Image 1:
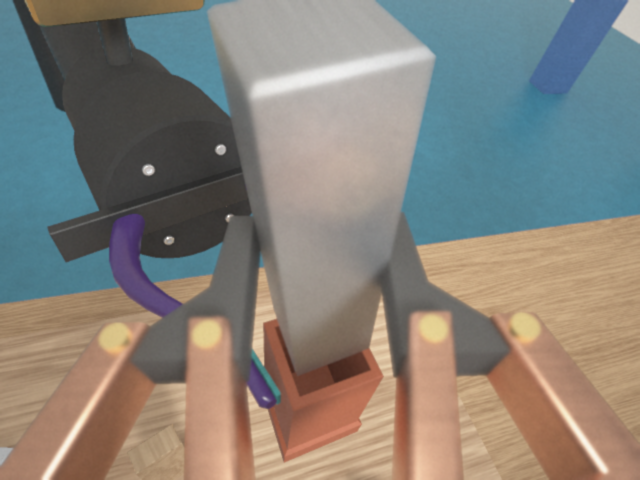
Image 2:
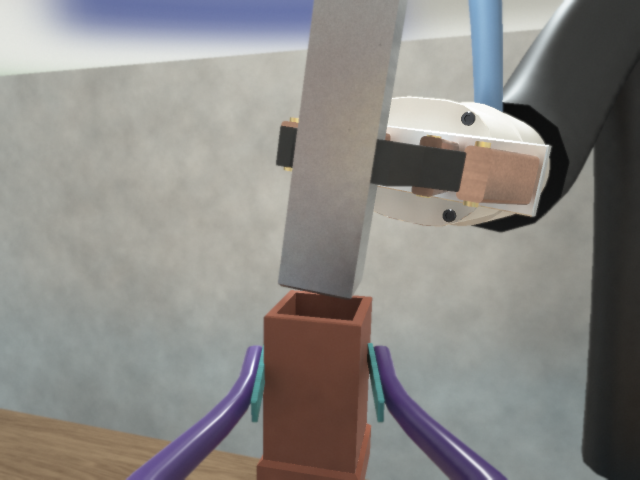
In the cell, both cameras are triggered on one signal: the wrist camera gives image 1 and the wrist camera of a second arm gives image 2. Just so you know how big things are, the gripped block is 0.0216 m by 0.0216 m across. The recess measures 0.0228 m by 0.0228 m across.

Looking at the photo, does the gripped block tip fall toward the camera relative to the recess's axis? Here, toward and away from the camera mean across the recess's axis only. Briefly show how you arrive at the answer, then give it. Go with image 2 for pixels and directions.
Image 2: leading end at (321, 284), recess at (321, 305)
Image 1: leading end at (319, 329), recess at (321, 348)
Let g be the gap along the axis, d the offset away from image 2's camera, and s the offset to the right in image 2
s ≈ -0.2 mm
In image 2 it looks 6.4 mm out along the axis: 0.95 g + 0.31 d = 6.4
In image 1 it looks 5.0 mm out along the axis: 0.43 g - 0.62 d - 0.65 s = 5.0
Solving: g = 7.6 mm, d = -2.6 mm
Answer: yes

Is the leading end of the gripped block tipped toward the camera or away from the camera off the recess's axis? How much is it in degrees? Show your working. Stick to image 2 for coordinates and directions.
If it were straight, the gripped block would be seen about 75° from end-on
It's seen about 73° from end-on
Its tail end leans 75 - 73 = 2° toward the camera, so its leading end points away from the camera
Answer: 2° away

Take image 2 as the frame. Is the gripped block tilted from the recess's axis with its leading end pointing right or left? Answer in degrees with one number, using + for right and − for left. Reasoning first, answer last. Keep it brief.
Leading end at (321, 284)
50 mm back along its center line: (346, 116)
If it were straight, that would be at (326, 115)
The difference has a component of 20.1 px right
At about 3.51 px/mm, that's 20.1 / 3.51 = 5.7 mm
Its tail end leans asin(5.7 / 50) = 7° that way, so its leading end points left
Answer: -7

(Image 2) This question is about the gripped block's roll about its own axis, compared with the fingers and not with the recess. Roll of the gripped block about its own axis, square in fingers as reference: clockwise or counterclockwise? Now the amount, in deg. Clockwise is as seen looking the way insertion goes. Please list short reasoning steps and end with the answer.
Across its leading end, its midline runs from (290, 278) to (353, 290)
Square in the fingers, that would run from (295, 275) to (349, 293)
So it's rolled about 20° counterclockwise
Answer: 20° counterclockwise

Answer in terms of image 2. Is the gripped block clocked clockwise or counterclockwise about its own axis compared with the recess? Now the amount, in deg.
1° clockwise

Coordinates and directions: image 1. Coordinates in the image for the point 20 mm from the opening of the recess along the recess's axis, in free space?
(329, 315)

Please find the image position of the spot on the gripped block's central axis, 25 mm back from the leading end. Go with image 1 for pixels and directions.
(318, 285)

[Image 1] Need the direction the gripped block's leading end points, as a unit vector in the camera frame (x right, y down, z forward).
[0.01, 0.61, 0.79]

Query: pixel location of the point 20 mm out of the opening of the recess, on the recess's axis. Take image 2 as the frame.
(323, 242)

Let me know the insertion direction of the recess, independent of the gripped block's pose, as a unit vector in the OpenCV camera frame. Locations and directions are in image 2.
[-0.02, 0.98, 0.18]

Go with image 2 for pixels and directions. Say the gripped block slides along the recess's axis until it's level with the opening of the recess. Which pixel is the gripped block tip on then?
(321, 308)

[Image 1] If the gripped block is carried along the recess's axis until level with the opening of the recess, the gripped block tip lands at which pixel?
(317, 340)

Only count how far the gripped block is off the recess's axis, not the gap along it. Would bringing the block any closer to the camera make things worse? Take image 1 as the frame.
No

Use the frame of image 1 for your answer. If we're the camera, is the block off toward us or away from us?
away from us
